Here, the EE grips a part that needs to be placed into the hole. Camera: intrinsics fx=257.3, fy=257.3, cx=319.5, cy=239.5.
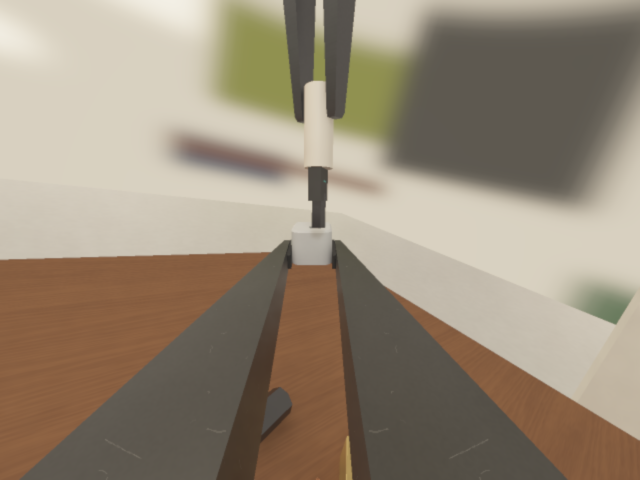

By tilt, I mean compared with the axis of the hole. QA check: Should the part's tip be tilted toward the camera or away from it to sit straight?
The tip should be tilted 6.5° away from the camera.
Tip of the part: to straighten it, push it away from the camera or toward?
Away
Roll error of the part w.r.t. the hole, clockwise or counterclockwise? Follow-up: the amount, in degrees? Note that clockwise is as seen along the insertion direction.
Unclear from this view: somewhere between 27.0° clockwise and 5.0° counterclockwise. I'd look again from closer, or from another side.
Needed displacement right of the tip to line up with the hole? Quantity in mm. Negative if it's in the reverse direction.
-1.3
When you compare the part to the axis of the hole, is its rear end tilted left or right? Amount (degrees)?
Right, 0.8°
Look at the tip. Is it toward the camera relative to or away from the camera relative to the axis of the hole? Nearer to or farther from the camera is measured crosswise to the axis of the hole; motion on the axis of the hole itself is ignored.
Toward
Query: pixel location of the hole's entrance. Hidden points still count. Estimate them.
[315, 227]
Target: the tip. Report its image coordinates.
[317, 227]
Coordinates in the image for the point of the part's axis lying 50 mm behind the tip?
[319, 100]
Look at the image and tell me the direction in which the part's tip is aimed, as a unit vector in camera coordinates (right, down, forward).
[-0.01, 0.99, 0.14]
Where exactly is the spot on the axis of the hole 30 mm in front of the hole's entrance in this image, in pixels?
[314, 160]
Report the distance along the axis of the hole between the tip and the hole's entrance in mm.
2.7 mm
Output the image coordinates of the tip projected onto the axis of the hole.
[314, 221]
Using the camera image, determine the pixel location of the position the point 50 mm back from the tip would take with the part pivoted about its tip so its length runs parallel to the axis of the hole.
[317, 94]
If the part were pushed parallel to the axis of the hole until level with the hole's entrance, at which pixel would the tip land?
[317, 233]
